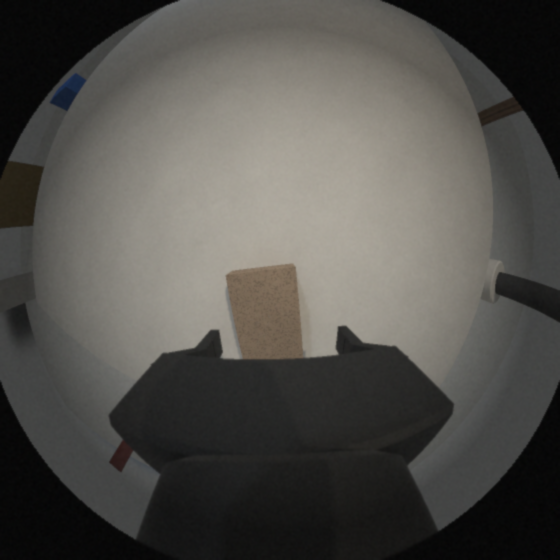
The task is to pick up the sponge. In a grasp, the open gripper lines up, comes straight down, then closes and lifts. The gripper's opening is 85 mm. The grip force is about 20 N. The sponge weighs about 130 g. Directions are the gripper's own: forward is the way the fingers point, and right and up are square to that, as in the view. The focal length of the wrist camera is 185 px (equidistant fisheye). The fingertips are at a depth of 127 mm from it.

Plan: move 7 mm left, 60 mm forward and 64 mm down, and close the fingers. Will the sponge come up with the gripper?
No

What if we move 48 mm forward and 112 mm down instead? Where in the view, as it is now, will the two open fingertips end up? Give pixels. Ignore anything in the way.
(246, 397) and (314, 394)

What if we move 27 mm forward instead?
(229, 325) and (327, 323)

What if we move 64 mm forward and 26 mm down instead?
(240, 332) and (317, 330)

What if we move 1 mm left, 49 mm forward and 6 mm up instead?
(233, 310) and (320, 307)
